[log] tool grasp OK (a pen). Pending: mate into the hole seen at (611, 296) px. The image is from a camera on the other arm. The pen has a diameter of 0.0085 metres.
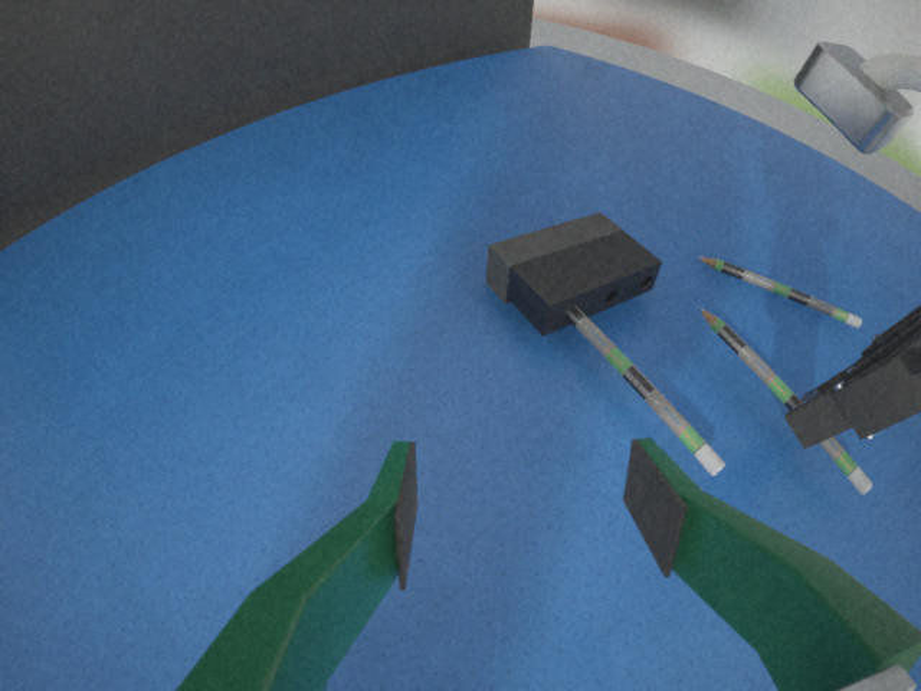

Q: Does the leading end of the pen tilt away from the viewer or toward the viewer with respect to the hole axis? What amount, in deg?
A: away, 1°
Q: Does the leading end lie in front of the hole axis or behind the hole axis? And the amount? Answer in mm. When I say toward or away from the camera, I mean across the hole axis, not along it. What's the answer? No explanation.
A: behind, 29.8 mm
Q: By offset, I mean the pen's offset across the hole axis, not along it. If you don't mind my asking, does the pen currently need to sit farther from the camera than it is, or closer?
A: closer
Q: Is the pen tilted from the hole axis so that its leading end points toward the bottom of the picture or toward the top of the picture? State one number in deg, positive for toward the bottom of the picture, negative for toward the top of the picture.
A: -2
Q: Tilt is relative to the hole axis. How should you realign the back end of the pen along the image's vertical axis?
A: Tilt it up
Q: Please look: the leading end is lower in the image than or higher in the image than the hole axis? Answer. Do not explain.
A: higher
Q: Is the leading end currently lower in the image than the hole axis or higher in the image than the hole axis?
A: higher
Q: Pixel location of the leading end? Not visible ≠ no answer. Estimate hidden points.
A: (698, 307)
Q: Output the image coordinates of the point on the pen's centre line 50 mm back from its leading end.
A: (755, 363)
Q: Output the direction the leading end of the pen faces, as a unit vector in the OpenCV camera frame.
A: [-0.47, -0.66, 0.59]
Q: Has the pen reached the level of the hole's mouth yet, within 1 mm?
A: no
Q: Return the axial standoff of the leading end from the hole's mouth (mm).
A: 35.1 mm
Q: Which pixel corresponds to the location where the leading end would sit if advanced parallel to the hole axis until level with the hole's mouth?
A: (659, 273)
